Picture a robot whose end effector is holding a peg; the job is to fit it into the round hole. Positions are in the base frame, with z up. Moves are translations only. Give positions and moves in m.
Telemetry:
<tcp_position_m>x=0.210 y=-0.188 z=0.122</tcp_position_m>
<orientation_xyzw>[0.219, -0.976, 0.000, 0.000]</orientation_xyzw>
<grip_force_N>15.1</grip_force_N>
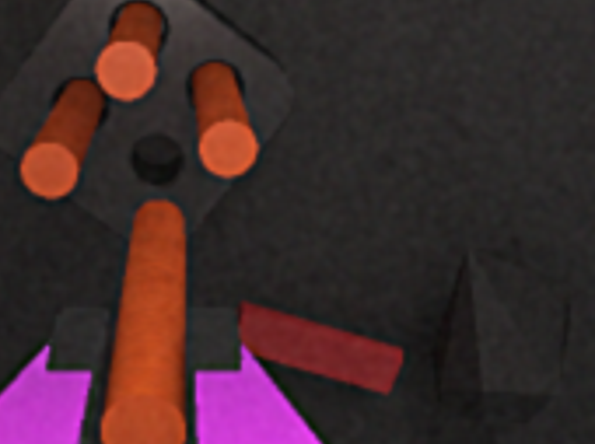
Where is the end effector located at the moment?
x=0.210 y=-0.188 z=0.122
